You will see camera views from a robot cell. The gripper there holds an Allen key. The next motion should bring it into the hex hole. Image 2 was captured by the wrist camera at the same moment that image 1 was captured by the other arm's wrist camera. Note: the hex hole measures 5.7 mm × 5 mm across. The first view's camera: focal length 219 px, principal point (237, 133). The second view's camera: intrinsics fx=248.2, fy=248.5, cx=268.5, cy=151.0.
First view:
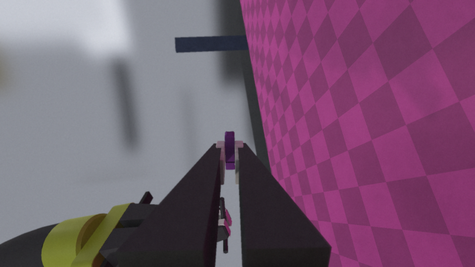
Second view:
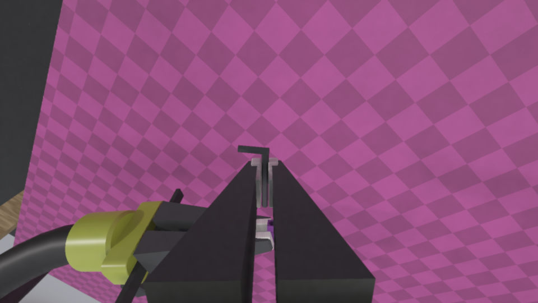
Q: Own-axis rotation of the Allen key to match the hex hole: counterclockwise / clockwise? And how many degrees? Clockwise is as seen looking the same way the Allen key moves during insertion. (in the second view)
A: Can't tell exactly from this view: probably between 22 deg clockwise and 18 deg counterclockwise. I'd look again from closer, or from another side.
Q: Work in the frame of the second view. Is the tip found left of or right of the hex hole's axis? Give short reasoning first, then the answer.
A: Tip at (264, 205), hex hole at (272, 223)
Gap along the axis ≈ 32.4 mm
Pushed straight in, it lands at (265, 230)
Its miss has a component of 6.6 px left
Scale that way ≈ 1.13 px/mm
Offset = 6.6 / 1.13 = 5.8 mm
So: left
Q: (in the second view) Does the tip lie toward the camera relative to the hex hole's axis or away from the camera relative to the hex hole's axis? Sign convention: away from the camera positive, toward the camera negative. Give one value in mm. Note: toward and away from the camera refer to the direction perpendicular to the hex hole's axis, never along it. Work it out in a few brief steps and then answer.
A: The second view: tip at (264, 205), hex hole at (272, 223)
The first view: tip at (221, 198), hex hole at (230, 166)
Let g be the gap along the axis, d the offset away from the second view's camera, and s the offset to the right in the second view
s ≈ -5.8 mm
In the second view it looks 13.3 mm out along the axis: 0.61 g + 0.8 d + 0.02 s = 13.3
In the first view it looks -8.6 mm across the axis (right is positive): 0.99 d + 0.12 s = -8.6
Solving: g = 32.5 mm, d = -8.0 mm
So: -8.0
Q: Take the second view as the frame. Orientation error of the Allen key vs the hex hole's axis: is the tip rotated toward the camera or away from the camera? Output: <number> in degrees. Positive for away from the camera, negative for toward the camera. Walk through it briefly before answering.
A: Tip at (264, 205)
50 mm back along its center line: (265, 154)
If it were straight, that would be at (263, 155)
The difference has a component of 1.4 px away from the camera
At about 0.9 px/mm, that's 1.4 / 0.9 = 1.6 mm
Its rear end leans asin(1.6 / 50) = 2° that way, so its tip points toward the camera
So: -2
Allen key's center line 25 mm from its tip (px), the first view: (223, 217)
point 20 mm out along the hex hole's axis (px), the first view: (230, 184)
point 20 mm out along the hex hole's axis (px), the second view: (272, 208)
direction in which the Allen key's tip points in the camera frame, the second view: [-0.01, 0.82, 0.57]
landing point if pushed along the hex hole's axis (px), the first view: (220, 170)
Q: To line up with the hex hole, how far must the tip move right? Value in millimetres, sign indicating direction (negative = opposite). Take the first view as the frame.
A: 8.7
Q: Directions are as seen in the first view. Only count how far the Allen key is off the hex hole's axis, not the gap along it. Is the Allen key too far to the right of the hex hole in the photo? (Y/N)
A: N
